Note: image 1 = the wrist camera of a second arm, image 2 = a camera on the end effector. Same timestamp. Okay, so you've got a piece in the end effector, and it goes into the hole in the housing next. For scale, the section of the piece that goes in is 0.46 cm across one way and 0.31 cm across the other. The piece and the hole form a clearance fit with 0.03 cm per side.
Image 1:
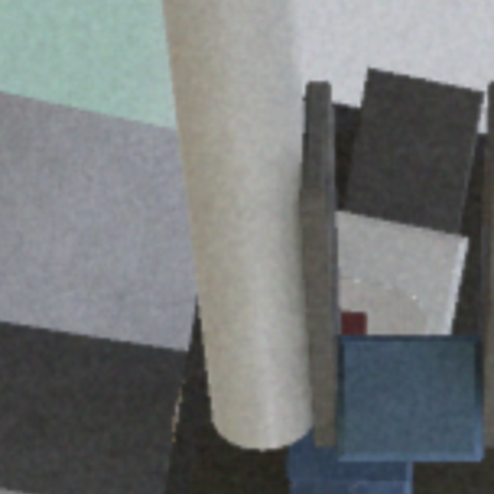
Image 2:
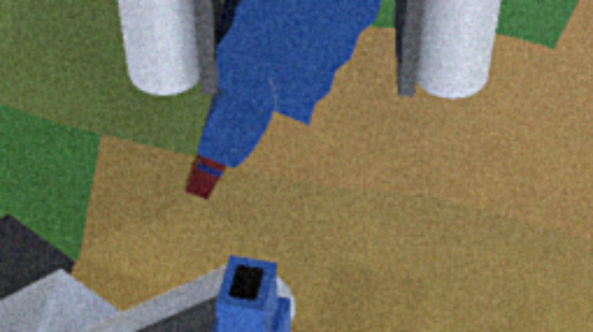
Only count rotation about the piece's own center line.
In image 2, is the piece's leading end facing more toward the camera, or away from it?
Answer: Away

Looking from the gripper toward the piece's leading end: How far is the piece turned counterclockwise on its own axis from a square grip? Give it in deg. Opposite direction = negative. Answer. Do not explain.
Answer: -10

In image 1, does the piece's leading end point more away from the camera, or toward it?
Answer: Toward
